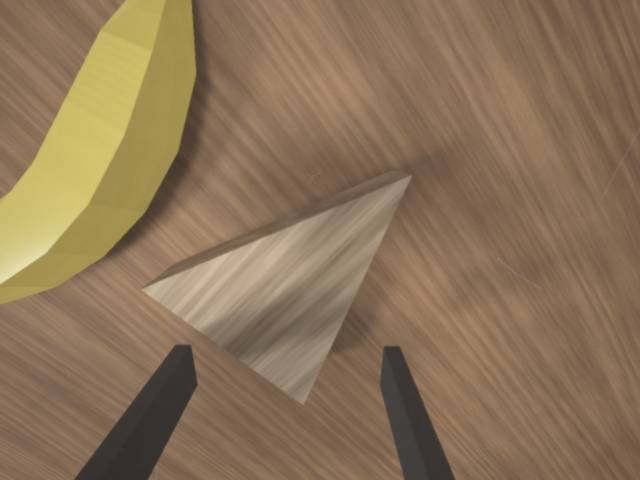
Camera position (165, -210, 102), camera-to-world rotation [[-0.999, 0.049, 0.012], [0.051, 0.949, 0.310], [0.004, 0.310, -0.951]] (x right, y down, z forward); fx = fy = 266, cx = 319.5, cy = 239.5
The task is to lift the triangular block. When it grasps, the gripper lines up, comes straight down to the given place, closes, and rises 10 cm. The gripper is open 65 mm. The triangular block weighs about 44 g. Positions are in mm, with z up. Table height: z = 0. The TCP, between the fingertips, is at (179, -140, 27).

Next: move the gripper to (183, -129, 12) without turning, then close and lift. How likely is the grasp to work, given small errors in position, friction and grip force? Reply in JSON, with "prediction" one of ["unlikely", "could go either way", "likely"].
{"prediction": "could go either way"}
